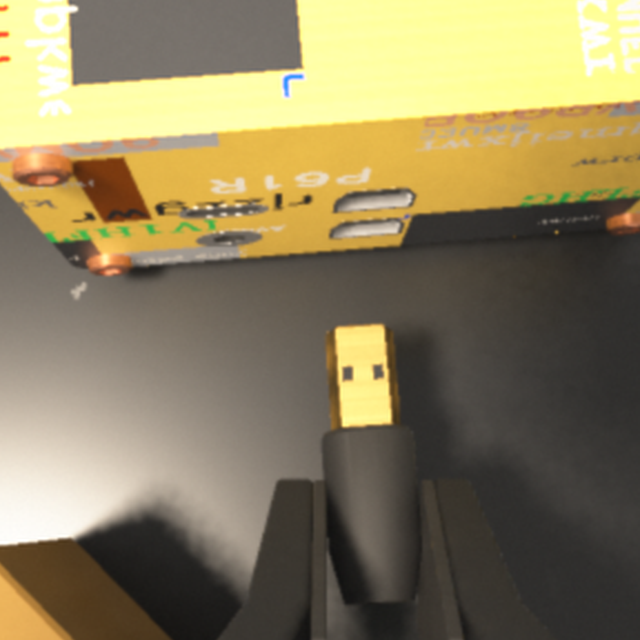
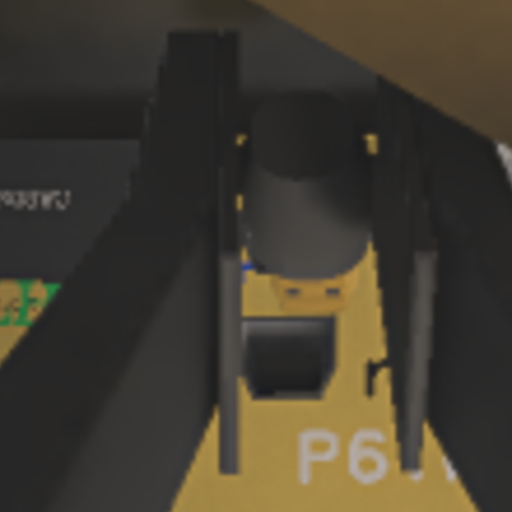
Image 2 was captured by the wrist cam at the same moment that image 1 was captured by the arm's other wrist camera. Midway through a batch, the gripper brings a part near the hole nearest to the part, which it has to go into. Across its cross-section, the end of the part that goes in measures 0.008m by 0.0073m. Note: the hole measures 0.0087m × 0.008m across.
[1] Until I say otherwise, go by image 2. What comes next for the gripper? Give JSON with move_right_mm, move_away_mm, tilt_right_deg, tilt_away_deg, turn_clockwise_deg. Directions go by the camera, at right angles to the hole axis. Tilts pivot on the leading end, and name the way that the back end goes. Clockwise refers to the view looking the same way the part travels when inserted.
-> {"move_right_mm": -3.5, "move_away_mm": -1.0, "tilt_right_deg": -1, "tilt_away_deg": 6, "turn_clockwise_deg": 2}
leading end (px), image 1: (358,332)
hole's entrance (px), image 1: (375,199)
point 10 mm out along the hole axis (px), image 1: (383,281)
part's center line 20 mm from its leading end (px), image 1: (371,502)
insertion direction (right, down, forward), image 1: [-0.09, -0.98, 0.18]
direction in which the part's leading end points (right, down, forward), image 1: [-0.07, -0.96, 0.28]
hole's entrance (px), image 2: (287,357)
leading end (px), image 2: (313,275)
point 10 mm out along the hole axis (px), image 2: (281,316)
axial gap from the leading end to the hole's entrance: 15.7 mm
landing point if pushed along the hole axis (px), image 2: (321,344)
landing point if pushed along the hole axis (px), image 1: (346,205)
